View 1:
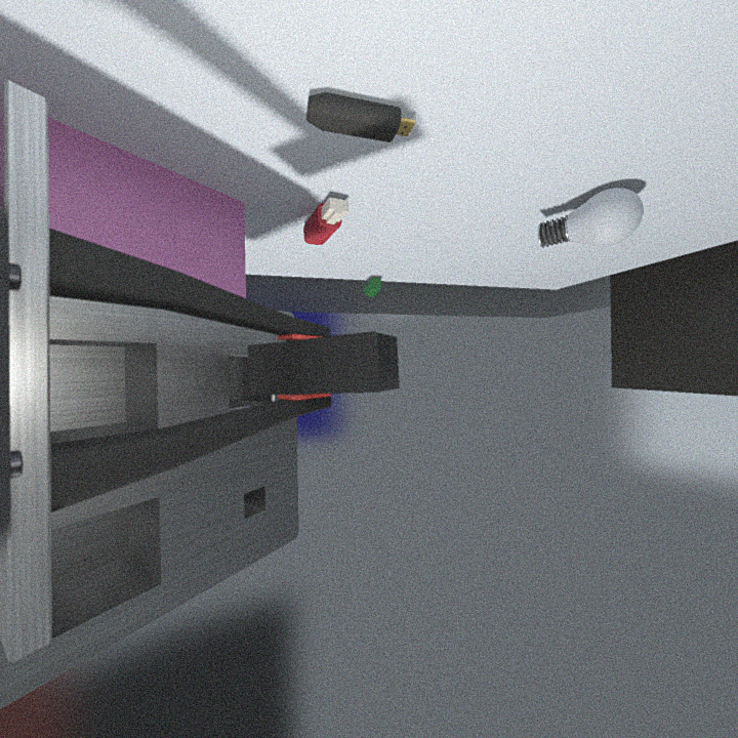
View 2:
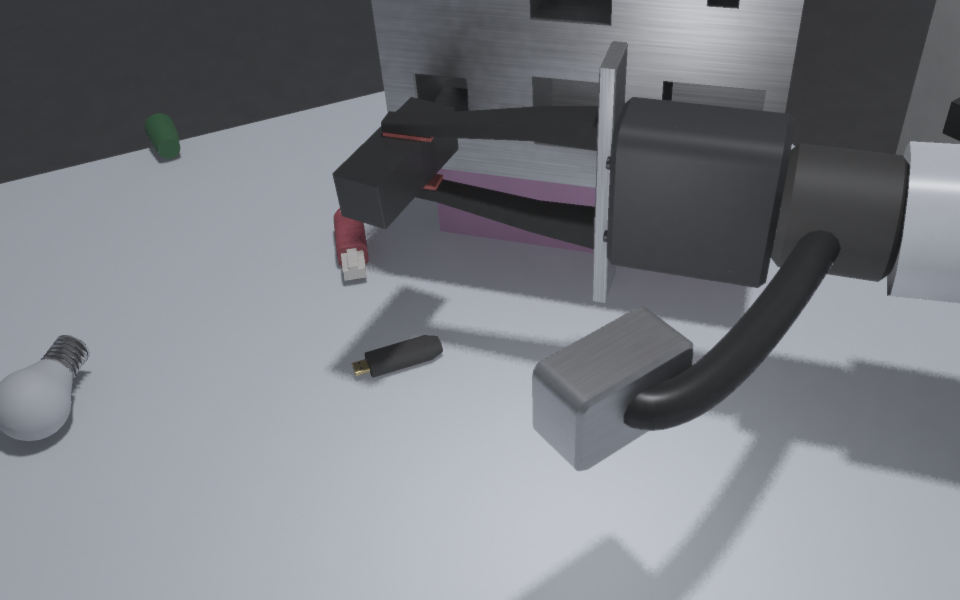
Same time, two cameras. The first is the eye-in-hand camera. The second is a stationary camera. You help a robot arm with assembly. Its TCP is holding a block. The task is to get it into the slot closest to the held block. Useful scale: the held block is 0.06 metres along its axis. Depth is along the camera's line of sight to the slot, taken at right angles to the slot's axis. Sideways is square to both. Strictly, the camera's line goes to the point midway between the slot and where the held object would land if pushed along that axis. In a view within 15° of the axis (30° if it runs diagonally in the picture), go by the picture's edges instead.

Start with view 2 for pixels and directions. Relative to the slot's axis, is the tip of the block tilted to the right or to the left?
Right
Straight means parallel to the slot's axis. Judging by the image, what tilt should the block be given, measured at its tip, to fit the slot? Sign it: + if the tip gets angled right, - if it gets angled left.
-8°
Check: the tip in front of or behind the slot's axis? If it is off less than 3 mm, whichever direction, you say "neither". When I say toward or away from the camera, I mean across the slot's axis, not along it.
Behind
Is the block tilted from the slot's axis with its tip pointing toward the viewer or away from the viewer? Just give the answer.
Toward
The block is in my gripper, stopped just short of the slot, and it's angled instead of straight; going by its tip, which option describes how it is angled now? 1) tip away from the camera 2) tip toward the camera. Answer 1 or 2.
2
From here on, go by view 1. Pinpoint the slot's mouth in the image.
(253, 381)
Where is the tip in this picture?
(265, 370)
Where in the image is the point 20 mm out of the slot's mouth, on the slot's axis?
(280, 381)
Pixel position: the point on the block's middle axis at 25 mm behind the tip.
(311, 367)
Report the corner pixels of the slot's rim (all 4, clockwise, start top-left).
(229, 356), (272, 356), (273, 403), (230, 408)
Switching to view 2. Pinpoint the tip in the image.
(435, 122)
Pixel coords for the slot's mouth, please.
(442, 101)
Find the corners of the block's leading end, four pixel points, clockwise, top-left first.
(412, 97), (453, 107), (458, 147), (418, 137)
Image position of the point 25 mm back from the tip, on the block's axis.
(405, 153)
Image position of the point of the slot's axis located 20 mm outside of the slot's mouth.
(426, 125)
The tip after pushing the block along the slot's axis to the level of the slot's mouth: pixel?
(442, 111)
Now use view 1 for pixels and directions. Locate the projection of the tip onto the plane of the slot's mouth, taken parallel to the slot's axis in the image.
(253, 370)
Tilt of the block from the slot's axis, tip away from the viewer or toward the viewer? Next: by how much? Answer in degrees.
11° toward
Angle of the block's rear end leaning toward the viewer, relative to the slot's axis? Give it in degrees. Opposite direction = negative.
-11
